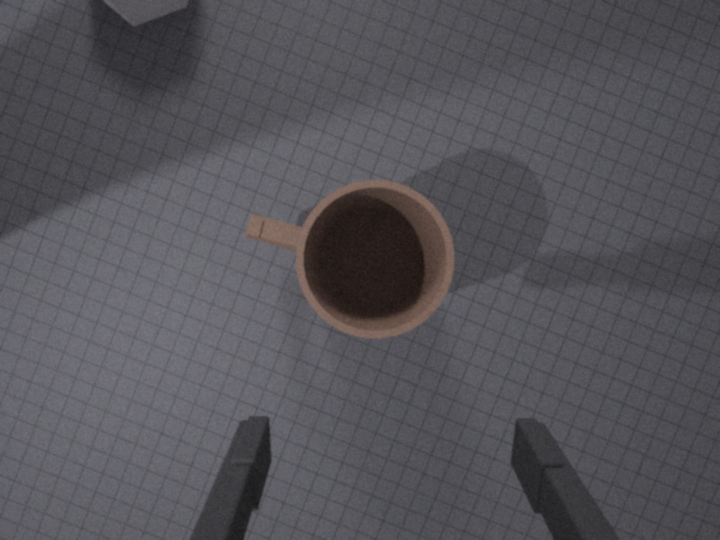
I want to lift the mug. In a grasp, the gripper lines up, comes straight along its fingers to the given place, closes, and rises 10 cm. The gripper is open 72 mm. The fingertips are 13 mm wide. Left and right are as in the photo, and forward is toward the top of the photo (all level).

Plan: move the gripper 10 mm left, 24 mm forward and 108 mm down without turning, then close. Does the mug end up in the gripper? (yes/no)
no
